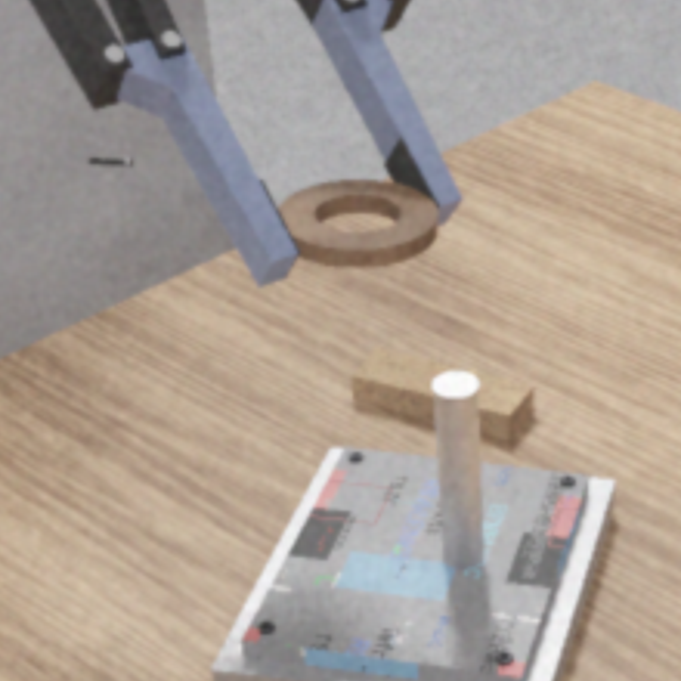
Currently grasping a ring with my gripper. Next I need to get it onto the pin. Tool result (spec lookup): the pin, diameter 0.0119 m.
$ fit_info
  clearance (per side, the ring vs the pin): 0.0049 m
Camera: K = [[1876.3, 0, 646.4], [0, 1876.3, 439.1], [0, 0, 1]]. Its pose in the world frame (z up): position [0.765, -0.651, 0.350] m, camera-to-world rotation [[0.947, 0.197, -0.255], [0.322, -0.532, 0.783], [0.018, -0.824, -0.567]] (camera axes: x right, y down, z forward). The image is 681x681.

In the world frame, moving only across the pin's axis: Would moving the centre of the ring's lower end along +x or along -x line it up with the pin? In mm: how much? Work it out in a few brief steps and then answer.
Move right ≈ 22.6 mm, along [0.89, 0.45, 0.00]
Move farther from the camera ≈ 0.5 mm, along [-0.45, 0.89, 0.00]
x: 22.6 × 0.89 + 0.5 × -0.45 = 19.9 mm
So: +x, 19.9 mm
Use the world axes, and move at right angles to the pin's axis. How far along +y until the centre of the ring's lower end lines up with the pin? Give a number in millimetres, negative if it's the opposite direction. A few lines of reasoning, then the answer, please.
Move right ≈ 22.6 mm, along [0.89, 0.45, 0.00]
Move farther from the camera ≈ 0.5 mm, along [-0.45, 0.89, 0.00]
y: 22.6 × 0.45 + 0.5 × 0.89 = 10.6 mm
So: +10.6
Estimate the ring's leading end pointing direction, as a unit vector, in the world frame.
[-0.02, -0.04, -1.00]
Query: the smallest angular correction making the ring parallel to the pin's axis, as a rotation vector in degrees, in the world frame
[2, -1, 0]
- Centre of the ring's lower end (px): (358, 232)
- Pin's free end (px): (455, 384)
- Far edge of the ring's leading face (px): (357, 197)
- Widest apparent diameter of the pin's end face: 44 px
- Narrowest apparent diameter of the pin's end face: 24 px
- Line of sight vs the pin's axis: 57°
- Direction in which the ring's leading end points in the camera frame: [-0.05, 0.84, 0.54]
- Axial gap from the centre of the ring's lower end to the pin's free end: 47.6 mm
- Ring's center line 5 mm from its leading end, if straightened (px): (357, 214)
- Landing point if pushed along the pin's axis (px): (370, 390)
